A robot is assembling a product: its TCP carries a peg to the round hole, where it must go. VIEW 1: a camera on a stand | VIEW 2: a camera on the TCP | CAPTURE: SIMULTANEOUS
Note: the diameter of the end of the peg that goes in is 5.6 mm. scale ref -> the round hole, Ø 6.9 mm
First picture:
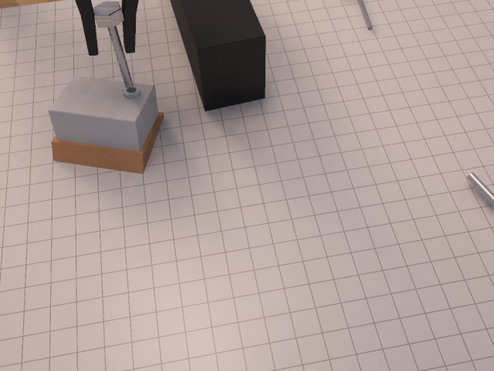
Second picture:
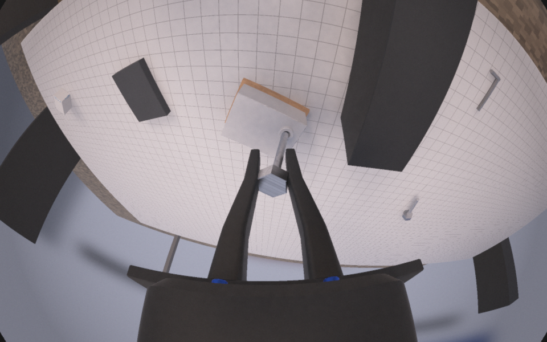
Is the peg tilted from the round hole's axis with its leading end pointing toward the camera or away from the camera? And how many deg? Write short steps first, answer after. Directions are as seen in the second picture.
If it were straight, the peg would be seen about 31° from end-on
It's seen about 31° from end-on
Its back end leans 31 - 31 = 0°
Answer: 0°
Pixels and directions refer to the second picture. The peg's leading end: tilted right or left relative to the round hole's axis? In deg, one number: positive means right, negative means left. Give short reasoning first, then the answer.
Leading end at (285, 134)
50 mm back along its center line: (274, 176)
If it were straight, that would be at (283, 177)
The difference has a component of 8.9 px left
At about 1.66 px/mm, that's 8.9 / 1.66 = 5.4 mm
Its back end leans asin(5.4 / 50) = 6° that way, so its leading end points right
Answer: 6
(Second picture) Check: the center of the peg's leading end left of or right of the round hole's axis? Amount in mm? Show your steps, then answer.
Leading end at (285, 134), round hole at (286, 134)
Gap along the axis ≈ 2.3 mm
Pushed straight in, it lands at (285, 133)
Its miss has a component of 1.1 px left
Scale that way ≈ 1.23 px/mm
Offset = 1.1 / 1.23 = 0.9 mm
Answer: left, 0.9 mm
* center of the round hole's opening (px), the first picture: (131, 89)
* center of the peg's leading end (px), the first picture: (129, 86)
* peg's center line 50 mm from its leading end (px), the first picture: (110, 21)
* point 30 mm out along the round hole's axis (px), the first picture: (125, 52)
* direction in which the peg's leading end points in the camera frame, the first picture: [0.09, 0.69, 0.72]
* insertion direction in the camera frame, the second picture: [0.07, -0.66, 0.75]
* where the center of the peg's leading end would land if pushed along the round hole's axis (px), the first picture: (129, 89)
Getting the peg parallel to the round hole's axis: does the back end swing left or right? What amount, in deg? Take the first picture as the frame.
right, 6°
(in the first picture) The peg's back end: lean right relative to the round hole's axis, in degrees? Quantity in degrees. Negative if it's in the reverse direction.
-6
